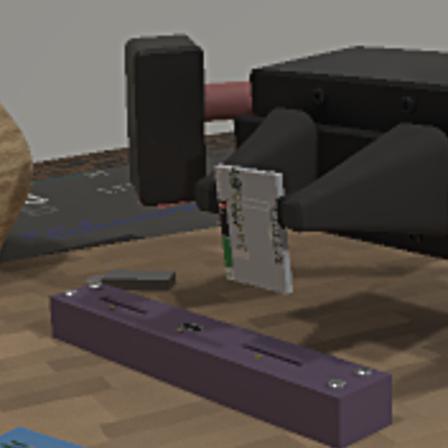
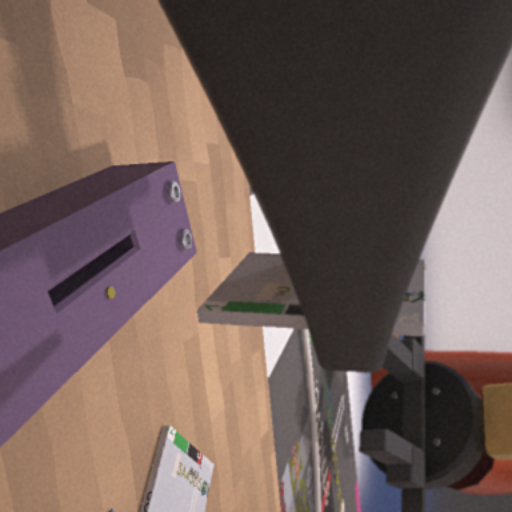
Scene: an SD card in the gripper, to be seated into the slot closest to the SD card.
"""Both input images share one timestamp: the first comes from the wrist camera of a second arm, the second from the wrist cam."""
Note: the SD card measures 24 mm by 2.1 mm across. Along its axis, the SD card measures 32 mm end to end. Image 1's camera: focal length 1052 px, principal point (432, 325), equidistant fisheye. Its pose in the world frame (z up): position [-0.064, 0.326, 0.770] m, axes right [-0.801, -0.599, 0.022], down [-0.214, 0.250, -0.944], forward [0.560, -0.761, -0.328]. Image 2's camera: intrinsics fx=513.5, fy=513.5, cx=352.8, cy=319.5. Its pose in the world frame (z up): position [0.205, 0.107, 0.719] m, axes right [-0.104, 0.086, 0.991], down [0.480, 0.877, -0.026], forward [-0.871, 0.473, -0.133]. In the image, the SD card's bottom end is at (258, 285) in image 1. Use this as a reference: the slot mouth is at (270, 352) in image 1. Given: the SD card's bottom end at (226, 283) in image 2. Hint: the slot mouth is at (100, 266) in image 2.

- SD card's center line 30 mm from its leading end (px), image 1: (247, 176)
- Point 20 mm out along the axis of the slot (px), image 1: (268, 283)
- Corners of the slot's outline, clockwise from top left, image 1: (237, 344), (243, 341), (305, 362), (299, 364)
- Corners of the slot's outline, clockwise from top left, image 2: (51, 291), (133, 233), (137, 246), (57, 307)
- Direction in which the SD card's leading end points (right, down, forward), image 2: [-0.99, -0.06, 0.12]
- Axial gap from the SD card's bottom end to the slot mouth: 20.5 mm
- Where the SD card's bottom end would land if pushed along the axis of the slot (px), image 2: (108, 287)
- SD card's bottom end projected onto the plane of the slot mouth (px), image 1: (261, 357)

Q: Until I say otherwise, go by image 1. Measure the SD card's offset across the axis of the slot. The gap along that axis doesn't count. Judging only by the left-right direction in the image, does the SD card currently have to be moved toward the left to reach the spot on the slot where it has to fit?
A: No

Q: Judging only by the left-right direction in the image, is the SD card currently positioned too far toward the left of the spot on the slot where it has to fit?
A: Yes

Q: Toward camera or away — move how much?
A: 3.0 mm away from the camera.

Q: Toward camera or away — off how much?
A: 3.0 mm toward the camera.

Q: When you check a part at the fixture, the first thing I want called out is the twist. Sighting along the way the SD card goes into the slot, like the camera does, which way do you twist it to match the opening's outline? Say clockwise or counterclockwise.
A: counterclockwise

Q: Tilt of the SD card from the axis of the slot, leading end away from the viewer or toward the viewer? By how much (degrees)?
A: Away, 2 degrees

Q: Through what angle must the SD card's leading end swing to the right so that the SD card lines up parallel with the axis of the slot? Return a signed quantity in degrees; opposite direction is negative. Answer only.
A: -4

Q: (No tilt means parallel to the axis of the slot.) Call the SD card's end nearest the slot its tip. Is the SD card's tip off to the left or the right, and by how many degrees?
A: The right, 4°

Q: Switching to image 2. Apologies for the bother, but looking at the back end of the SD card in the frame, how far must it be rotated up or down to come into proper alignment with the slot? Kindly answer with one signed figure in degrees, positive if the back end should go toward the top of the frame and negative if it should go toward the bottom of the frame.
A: +5°

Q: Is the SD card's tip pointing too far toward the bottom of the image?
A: No
